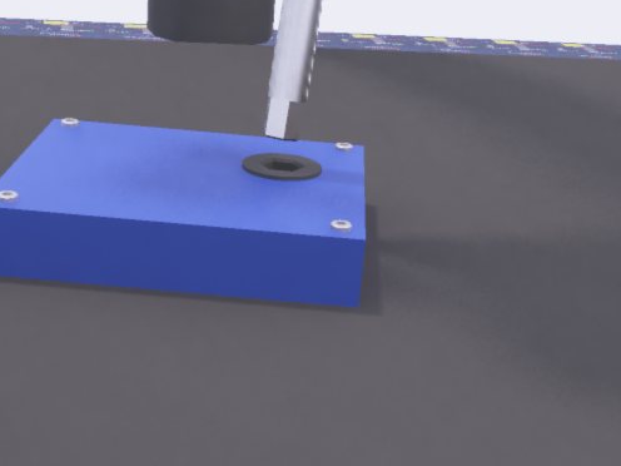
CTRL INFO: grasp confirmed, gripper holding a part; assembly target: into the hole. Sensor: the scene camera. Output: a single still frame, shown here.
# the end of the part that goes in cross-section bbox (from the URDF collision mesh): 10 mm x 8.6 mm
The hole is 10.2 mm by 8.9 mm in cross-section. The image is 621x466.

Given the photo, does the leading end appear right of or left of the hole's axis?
left
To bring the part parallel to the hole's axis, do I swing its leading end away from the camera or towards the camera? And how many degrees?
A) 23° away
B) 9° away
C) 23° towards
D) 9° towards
B
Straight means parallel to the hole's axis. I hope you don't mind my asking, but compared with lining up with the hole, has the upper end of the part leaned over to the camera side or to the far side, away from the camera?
Far side
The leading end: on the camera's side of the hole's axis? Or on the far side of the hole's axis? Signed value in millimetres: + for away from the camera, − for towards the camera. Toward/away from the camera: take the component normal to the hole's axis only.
0.2
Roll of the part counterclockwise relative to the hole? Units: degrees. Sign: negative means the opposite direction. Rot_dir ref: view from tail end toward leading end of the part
-20
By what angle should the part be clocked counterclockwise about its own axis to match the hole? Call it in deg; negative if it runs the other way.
20
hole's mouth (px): (282, 164)
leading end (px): (280, 138)
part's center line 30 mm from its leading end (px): (300, 18)
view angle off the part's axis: 83°
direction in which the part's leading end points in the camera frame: [-0.17, 0.96, 0.21]
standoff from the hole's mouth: 6.8 mm
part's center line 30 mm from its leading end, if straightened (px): (289, 19)
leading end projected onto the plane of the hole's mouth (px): (278, 164)
